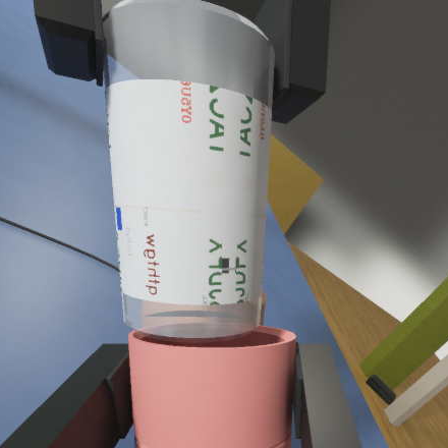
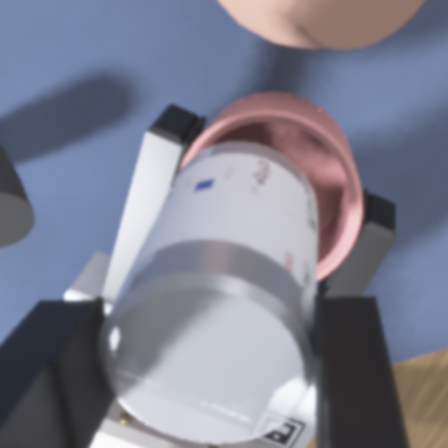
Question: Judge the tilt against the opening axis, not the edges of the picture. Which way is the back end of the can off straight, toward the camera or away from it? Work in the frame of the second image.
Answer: Away from the camera, by 8°.
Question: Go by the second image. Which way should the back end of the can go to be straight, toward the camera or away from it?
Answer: Toward the camera, by 8°.
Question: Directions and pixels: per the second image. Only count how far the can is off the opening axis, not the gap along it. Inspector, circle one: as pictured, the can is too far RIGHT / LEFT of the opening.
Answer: Left
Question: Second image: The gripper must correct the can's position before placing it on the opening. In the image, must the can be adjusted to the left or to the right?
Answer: To the right
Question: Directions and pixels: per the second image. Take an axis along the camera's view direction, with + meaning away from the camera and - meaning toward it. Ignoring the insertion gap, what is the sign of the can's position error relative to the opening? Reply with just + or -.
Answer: +
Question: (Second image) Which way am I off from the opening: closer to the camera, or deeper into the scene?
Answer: Deeper into the scene.
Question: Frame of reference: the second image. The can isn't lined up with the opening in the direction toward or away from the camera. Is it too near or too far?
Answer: Too far
